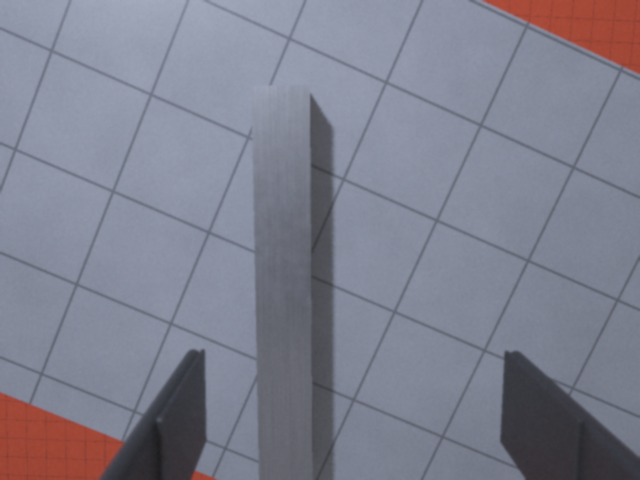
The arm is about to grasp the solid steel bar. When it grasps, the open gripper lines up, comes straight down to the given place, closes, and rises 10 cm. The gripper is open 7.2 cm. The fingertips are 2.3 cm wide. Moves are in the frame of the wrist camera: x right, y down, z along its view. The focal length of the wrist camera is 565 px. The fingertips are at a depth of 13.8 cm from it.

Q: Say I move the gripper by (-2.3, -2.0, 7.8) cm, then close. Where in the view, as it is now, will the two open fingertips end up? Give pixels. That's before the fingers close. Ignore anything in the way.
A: (187, 286) and (376, 287)

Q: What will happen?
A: It's held firmly, and lifts cleanly.
